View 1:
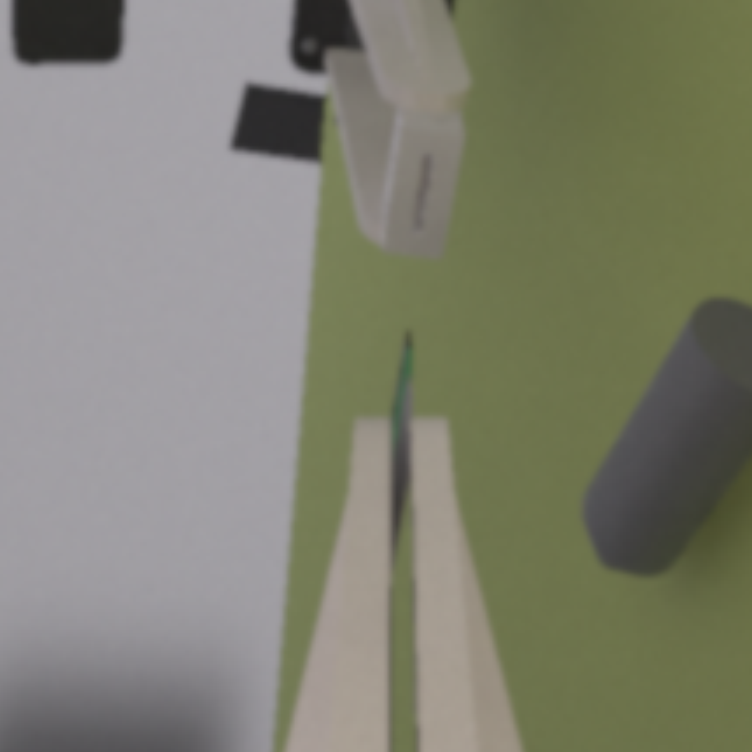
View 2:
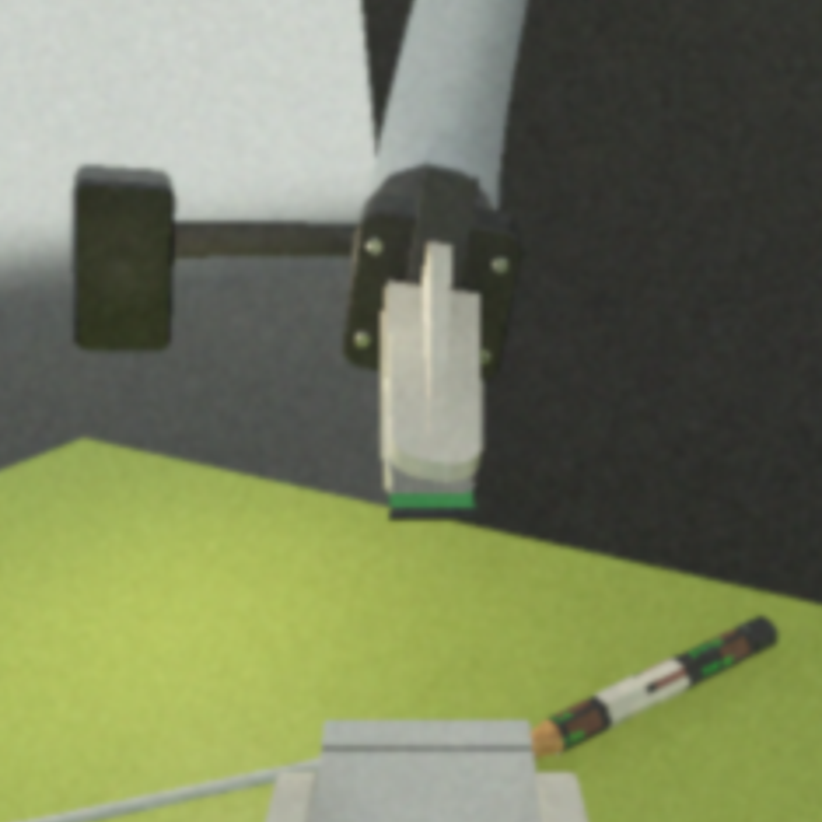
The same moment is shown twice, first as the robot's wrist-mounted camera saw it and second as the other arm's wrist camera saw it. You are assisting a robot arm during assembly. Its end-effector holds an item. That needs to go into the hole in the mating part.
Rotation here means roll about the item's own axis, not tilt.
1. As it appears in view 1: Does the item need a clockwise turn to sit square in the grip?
No

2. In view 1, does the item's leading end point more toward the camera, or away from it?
Away

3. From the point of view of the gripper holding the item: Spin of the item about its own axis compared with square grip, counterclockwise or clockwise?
Clockwise

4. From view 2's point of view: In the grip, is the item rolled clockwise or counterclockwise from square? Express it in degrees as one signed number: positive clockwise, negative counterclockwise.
-9.0
